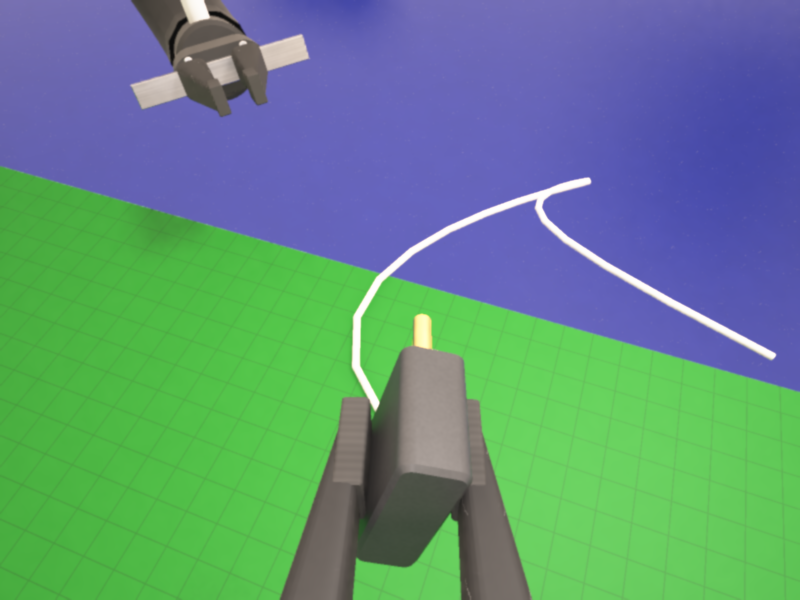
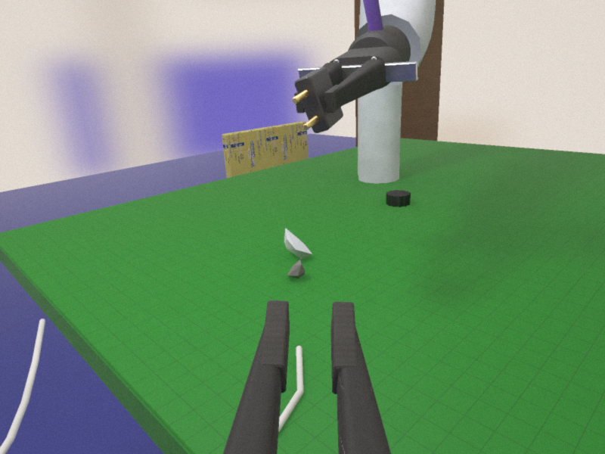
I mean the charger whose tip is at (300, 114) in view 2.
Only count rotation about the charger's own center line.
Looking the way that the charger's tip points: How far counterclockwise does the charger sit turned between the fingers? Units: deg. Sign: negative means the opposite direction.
-16

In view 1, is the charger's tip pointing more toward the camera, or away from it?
Away

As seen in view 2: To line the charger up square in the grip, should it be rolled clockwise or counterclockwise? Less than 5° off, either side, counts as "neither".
Clockwise

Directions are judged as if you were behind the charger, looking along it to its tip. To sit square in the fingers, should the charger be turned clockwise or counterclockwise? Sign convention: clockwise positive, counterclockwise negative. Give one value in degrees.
-16

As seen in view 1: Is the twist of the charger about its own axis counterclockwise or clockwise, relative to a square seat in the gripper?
Clockwise
